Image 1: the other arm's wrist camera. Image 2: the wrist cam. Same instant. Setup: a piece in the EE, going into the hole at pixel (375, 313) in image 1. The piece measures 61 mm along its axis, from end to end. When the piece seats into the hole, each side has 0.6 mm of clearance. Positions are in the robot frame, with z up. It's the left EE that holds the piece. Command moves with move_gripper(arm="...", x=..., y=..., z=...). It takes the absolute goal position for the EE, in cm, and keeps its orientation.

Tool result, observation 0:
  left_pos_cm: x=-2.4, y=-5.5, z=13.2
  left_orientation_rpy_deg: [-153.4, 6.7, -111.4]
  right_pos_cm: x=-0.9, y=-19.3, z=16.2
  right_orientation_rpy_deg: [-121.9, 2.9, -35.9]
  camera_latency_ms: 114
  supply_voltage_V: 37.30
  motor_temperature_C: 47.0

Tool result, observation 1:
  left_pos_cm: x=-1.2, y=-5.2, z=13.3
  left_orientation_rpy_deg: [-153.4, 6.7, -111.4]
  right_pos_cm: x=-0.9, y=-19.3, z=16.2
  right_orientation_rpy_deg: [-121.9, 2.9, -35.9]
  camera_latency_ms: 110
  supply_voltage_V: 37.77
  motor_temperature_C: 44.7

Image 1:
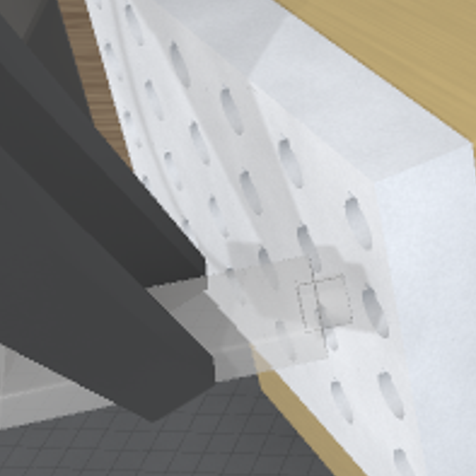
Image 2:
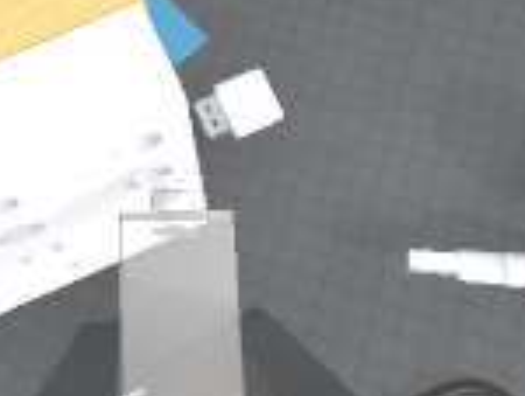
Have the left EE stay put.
move_gripper(arm="left", x=-1.2, y=-5.2, z=13.3)
